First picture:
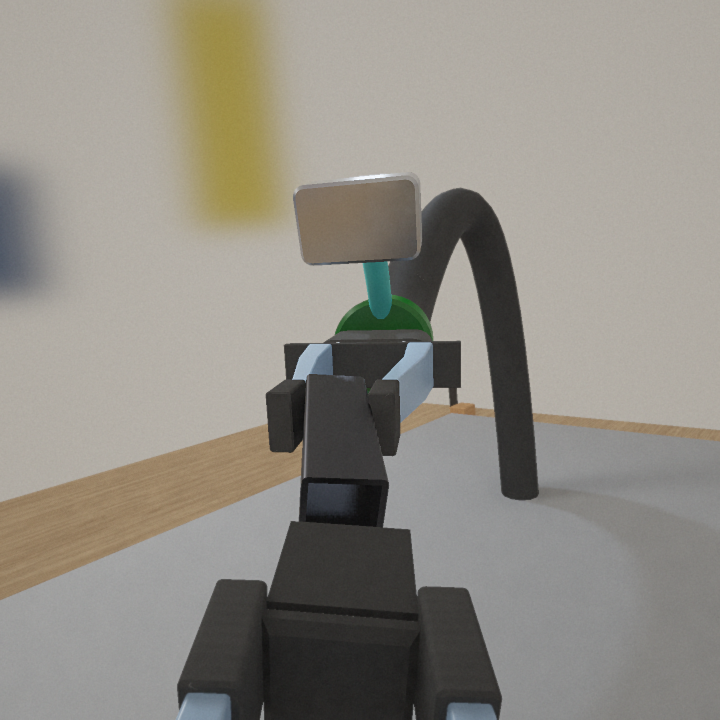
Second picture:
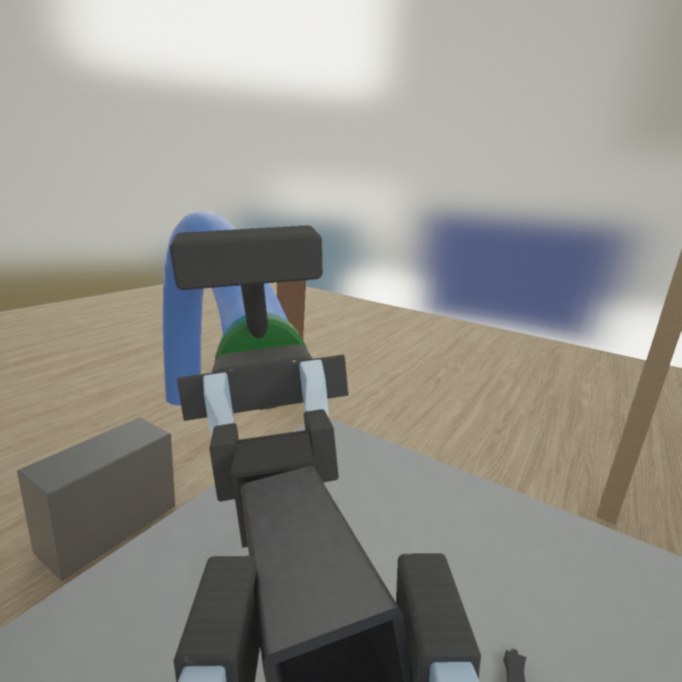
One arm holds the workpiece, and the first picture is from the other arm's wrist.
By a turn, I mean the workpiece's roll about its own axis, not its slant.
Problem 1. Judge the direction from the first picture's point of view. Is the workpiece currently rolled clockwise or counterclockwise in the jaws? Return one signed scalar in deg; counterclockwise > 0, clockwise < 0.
-10
